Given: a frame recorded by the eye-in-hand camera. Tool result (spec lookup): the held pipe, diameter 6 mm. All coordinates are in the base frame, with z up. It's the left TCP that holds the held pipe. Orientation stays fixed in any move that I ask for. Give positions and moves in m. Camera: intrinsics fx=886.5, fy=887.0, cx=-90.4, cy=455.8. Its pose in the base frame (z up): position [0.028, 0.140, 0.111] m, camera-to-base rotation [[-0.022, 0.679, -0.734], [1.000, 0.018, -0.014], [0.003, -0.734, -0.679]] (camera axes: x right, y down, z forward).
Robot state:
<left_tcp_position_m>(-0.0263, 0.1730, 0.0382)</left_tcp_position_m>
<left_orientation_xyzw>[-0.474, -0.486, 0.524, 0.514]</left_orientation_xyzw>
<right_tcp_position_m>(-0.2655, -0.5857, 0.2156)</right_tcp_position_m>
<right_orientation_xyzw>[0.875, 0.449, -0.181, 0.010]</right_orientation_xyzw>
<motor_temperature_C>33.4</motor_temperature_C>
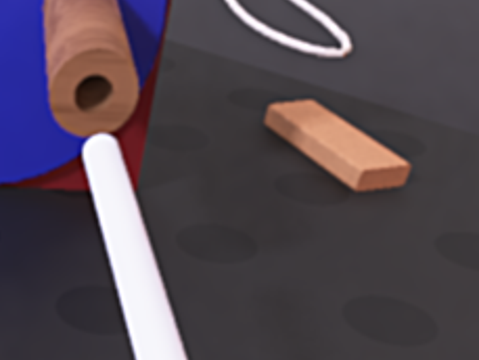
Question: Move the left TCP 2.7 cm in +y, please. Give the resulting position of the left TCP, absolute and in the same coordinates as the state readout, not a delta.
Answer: (-0.0263, 0.2000, 0.0382)
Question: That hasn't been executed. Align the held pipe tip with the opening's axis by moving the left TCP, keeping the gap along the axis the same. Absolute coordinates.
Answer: (-0.0263, 0.1727, 0.0406)
